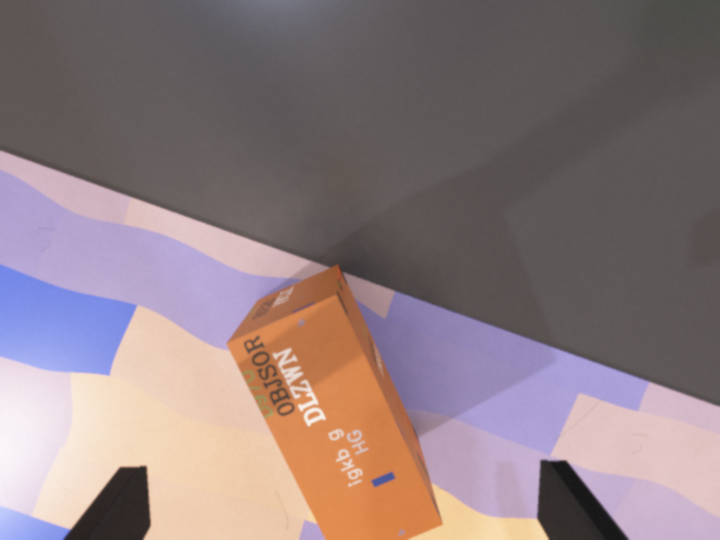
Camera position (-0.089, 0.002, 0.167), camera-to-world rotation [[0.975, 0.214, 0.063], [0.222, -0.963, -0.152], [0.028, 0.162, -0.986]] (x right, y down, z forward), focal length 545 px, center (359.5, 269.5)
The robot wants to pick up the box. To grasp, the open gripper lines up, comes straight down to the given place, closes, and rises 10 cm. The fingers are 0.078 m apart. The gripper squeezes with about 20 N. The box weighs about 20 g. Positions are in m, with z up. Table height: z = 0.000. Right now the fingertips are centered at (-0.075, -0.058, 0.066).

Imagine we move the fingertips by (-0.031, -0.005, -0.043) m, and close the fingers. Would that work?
No

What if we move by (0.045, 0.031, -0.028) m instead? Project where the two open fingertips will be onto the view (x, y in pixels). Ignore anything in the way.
(391, 351) and (701, 348)

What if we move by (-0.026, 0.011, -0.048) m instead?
(123, 343) and (401, 341)
